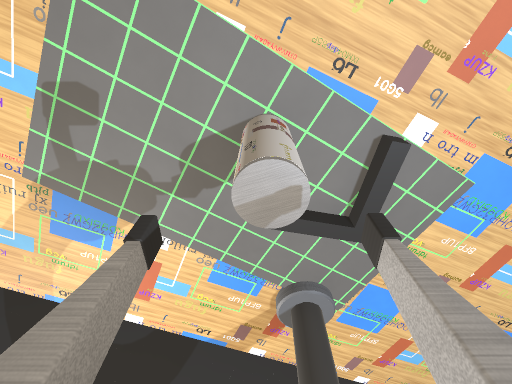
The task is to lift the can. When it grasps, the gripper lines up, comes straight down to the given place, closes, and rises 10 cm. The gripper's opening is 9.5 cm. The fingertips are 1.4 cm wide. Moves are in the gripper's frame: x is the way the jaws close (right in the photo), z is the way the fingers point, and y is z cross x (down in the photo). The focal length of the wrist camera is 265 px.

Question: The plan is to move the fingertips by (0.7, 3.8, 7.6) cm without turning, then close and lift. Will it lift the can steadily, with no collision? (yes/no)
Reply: no

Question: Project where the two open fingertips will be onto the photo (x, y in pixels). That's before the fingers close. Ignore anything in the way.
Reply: (209, 211) and (330, 210)

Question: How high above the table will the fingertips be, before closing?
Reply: 11.2 cm

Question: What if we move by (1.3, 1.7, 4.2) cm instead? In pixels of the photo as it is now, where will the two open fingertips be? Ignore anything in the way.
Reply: (207, 211) and (356, 209)

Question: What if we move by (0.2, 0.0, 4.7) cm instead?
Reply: (187, 184) and (339, 183)

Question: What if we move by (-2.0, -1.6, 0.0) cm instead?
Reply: (107, 199) and (322, 197)

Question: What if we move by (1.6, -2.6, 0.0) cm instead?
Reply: (187, 179) and (413, 176)

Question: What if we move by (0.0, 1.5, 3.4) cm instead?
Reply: (183, 216) and (339, 215)

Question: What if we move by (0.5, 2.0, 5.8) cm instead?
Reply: (200, 202) and (336, 201)

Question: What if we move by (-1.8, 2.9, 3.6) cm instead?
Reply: (159, 232) and (307, 231)

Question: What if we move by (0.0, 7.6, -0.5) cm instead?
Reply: (182, 339) and (343, 339)
